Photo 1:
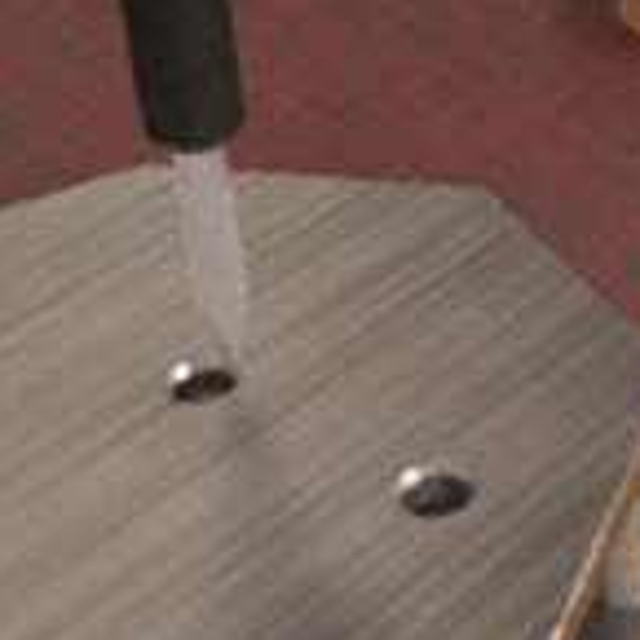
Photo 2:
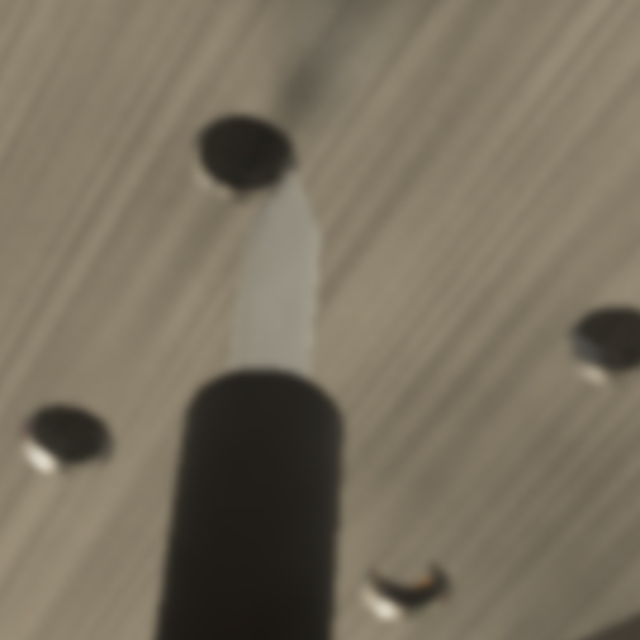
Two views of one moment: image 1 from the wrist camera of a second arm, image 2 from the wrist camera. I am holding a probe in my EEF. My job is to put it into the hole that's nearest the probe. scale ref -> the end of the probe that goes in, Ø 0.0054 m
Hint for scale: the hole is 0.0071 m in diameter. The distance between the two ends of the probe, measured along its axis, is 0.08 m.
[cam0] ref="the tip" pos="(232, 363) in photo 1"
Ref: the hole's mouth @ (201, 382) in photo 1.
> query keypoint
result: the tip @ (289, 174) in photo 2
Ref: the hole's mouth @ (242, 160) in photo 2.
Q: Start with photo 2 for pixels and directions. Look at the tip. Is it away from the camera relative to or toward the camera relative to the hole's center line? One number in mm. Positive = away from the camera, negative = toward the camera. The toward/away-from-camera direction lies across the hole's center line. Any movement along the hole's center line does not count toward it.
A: -1
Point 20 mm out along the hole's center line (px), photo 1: (167, 221)
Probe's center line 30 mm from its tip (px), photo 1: (193, 115)
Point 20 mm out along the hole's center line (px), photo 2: (210, 320)
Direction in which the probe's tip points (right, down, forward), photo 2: [0.03, -0.76, 0.65]
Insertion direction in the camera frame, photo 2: [0.07, -0.76, 0.65]
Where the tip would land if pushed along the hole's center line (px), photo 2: (292, 157)
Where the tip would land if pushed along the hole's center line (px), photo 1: (236, 380)

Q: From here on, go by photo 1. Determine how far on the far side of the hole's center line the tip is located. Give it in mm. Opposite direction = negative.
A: -1

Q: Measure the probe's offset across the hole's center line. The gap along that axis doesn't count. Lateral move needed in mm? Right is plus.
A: -4 mm

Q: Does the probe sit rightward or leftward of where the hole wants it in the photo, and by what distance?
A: Rightward, 4 mm
